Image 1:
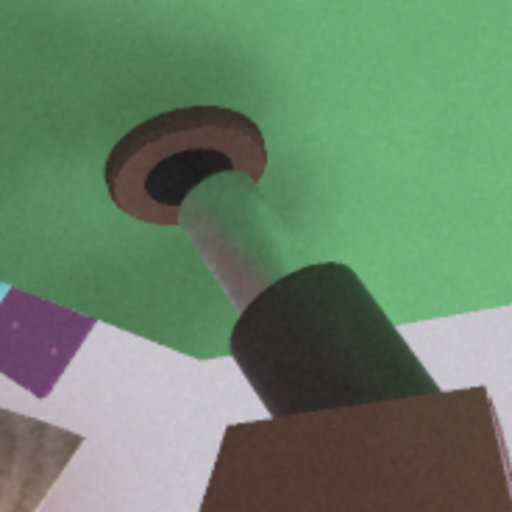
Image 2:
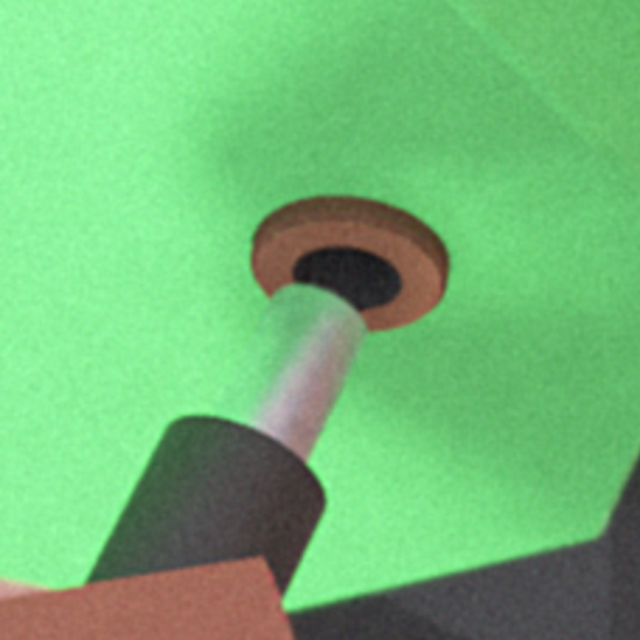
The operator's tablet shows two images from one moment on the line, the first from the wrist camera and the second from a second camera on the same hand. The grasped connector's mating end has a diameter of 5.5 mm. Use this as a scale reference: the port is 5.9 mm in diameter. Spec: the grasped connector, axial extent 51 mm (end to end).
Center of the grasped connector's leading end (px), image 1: (209, 193)
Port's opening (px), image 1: (189, 177)
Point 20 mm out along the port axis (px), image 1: (263, 440)
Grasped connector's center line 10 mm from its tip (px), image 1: (286, 304)
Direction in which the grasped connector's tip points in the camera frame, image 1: [-0.46, -0.63, 0.63]
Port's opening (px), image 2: (347, 278)
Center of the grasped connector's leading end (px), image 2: (325, 307)
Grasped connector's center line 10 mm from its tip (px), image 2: (251, 455)
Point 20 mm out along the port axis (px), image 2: (303, 607)
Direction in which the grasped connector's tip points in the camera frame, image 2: [0.46, -0.72, 0.52]
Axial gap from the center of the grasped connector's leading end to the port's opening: 1.9 mm
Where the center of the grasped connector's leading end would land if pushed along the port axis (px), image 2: (329, 279)
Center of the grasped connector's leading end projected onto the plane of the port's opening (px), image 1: (203, 171)
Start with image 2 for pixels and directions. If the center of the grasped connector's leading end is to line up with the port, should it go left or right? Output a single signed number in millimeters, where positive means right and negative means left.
0.9
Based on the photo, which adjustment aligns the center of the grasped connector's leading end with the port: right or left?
Right
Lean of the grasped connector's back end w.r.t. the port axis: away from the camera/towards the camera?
Away
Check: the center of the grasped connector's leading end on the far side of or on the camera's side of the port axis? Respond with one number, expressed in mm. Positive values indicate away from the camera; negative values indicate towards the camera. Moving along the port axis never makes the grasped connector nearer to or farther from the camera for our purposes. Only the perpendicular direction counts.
0.3
